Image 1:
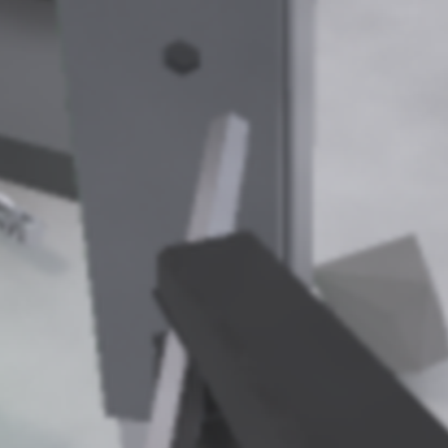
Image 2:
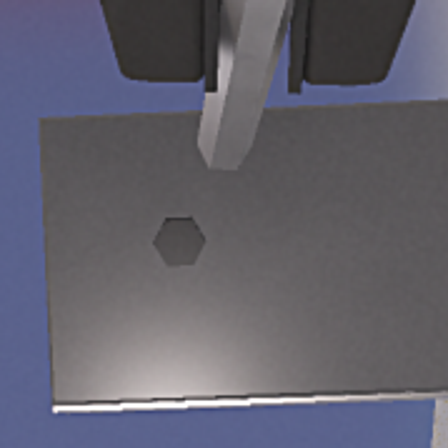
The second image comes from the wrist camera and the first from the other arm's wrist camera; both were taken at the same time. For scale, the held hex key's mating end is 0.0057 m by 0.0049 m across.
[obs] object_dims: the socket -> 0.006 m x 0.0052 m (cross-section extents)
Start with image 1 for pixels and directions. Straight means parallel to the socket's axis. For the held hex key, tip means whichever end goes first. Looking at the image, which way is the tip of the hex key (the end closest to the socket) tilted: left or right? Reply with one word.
left
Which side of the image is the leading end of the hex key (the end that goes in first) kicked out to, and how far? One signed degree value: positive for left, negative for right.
4°
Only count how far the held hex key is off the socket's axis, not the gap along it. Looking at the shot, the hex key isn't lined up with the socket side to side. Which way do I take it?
Left
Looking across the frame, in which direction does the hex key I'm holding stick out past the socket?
To the right.
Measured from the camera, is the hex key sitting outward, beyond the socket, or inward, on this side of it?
Outward
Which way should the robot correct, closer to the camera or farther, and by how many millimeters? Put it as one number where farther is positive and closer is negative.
-2.0 mm
